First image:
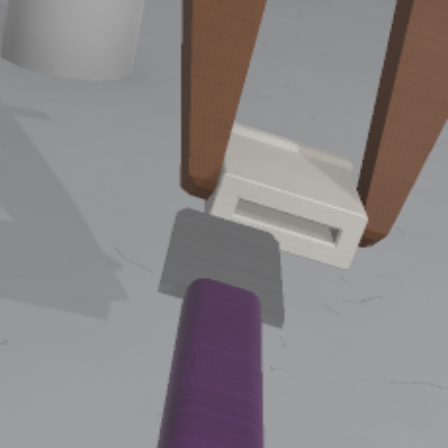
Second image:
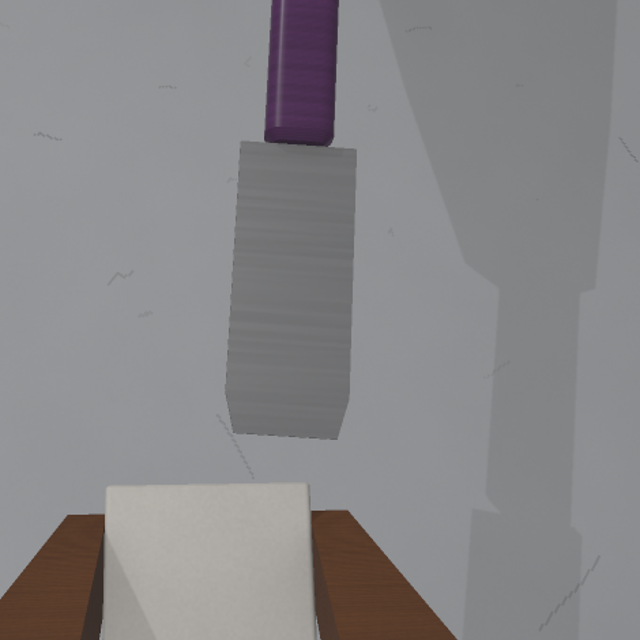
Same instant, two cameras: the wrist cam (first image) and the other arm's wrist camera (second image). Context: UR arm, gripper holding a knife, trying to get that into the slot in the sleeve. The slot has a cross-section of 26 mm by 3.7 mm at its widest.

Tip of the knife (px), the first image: (227, 221)
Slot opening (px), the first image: (286, 222)
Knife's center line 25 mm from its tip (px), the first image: (225, 252)
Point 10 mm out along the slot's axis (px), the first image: (290, 237)
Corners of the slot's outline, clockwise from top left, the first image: (238, 200), (339, 231), (334, 244), (233, 214)
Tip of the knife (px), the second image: (285, 436)
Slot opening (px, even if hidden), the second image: (207, 488)
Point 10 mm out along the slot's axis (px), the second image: (206, 435)
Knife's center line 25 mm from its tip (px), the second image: (290, 311)
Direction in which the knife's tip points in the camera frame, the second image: [-0.06, 0.97, -0.21]
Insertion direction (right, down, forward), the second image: [0.02, 0.96, -0.29]
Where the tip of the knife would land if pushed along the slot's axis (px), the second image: (287, 487)
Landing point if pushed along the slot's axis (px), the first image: (226, 207)
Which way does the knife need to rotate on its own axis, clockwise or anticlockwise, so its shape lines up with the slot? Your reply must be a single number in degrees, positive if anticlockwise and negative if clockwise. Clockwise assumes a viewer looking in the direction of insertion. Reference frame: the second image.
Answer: -1.4
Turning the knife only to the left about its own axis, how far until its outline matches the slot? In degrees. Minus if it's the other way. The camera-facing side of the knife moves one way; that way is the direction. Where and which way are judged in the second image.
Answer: 1.4
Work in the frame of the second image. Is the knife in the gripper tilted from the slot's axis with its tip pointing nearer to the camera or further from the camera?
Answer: Further
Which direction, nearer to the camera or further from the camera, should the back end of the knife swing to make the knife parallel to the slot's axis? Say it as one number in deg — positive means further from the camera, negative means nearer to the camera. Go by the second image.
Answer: 4.2
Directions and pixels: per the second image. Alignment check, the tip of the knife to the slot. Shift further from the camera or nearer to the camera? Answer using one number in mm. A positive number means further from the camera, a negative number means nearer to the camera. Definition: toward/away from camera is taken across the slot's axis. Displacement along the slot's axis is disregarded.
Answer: -1.5
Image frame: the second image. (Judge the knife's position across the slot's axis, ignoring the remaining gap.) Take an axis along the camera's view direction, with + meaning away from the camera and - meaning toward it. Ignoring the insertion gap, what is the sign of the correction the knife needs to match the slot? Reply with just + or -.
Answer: -
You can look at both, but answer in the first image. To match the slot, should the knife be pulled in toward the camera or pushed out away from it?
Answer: Pushed out
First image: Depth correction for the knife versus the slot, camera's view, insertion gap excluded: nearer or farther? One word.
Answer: farther
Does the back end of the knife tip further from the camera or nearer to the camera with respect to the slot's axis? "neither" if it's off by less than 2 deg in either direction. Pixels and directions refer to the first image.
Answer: Nearer
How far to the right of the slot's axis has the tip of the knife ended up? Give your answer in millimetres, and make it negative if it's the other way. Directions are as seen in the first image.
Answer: -13.9
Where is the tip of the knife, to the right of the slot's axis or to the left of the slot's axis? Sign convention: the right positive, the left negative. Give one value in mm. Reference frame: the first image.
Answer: -13.9
